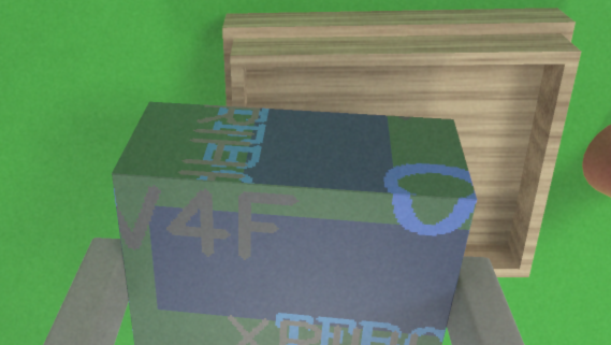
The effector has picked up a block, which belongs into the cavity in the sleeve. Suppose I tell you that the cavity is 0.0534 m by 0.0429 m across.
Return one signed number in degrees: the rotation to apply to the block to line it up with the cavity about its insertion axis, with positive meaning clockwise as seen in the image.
-2.1
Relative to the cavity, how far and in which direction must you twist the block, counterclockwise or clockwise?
Twist it 2.1° counterclockwise.
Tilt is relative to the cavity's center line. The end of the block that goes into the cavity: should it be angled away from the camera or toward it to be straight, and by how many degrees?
Away from the camera, 2.7°
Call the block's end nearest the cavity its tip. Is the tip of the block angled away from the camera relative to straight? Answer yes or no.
no
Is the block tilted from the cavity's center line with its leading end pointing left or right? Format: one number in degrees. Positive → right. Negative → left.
4.4
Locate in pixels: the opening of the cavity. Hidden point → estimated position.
[390, 175]
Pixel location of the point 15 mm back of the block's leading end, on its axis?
[286, 261]
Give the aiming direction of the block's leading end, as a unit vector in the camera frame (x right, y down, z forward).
[0.14, -0.54, 0.83]
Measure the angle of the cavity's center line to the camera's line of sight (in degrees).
31.6
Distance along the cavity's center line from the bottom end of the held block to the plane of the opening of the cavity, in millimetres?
9 mm
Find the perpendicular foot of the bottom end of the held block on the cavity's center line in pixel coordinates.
[397, 201]
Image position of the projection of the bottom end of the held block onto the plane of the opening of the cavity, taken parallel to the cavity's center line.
[292, 179]
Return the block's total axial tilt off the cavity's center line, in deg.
5.2
